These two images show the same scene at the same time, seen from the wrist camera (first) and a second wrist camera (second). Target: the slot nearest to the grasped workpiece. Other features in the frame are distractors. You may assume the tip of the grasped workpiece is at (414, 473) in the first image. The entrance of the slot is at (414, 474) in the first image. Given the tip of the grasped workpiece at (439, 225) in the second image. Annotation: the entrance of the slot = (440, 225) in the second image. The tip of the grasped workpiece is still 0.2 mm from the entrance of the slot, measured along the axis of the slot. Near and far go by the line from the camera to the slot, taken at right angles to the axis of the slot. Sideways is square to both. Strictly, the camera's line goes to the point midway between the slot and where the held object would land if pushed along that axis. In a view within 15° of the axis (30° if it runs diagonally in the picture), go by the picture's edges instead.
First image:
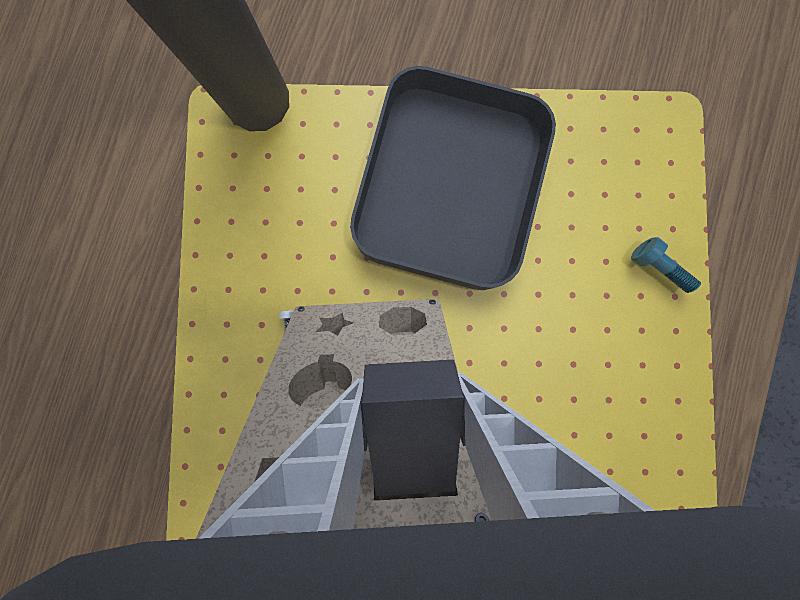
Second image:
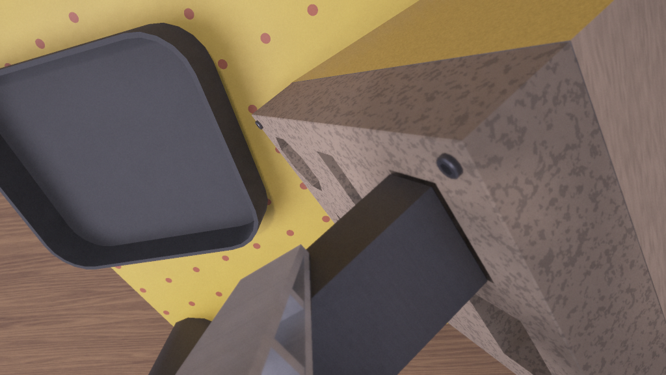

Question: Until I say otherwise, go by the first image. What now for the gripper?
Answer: It's lined up and straight, so push it straight in.
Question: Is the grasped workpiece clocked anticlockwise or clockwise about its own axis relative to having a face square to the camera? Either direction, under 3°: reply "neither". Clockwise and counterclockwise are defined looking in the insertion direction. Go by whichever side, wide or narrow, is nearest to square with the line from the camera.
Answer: neither
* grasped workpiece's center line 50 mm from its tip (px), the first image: (411, 385)
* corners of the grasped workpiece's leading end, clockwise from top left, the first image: (377, 456), (448, 452), (455, 491), (376, 496)
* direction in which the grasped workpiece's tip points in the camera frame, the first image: [0.04, 0.85, 0.53]
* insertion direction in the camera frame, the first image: [0.04, 0.84, 0.53]
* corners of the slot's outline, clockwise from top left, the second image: (388, 169), (435, 182), (494, 284), (444, 257)
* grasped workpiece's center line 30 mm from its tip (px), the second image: (347, 314)
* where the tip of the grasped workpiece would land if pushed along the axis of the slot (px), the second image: (439, 225)
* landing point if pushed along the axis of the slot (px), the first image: (414, 473)
